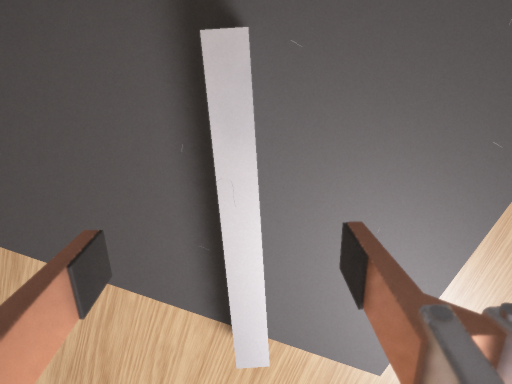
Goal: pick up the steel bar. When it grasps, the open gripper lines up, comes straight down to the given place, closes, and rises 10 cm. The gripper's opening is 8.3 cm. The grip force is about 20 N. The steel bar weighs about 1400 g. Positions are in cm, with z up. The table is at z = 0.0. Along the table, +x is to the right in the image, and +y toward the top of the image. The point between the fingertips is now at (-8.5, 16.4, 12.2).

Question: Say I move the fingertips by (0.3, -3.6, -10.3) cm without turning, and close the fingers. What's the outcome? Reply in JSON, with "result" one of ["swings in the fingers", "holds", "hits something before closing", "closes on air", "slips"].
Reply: {"result": "holds"}
